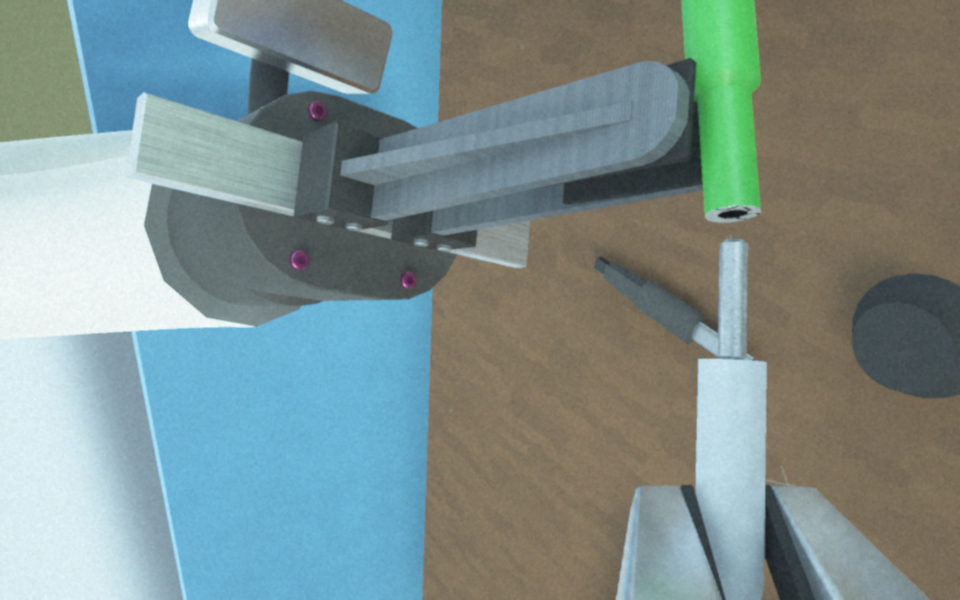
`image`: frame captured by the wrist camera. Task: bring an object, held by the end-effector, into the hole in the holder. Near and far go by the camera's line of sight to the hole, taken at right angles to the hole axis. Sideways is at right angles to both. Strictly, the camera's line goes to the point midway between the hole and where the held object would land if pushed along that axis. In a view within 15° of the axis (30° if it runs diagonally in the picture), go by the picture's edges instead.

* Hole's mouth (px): (732, 214)
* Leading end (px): (734, 240)
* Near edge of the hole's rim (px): (732, 209)
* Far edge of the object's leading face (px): (734, 242)
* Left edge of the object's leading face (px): (724, 240)
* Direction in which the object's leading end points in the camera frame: [0.06, -0.99, 0.11]
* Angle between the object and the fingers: 44 degrees
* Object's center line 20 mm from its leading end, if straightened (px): (743, 374)
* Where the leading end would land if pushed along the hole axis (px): (732, 214)
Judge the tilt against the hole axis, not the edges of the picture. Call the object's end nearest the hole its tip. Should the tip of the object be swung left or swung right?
It should be swung left.
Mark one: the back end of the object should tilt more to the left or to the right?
right
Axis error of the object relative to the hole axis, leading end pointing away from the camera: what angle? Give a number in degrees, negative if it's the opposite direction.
-4
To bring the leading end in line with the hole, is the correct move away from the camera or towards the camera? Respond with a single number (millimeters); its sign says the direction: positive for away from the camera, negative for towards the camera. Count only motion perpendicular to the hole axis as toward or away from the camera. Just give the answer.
-0.2
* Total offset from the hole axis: 0.2 mm
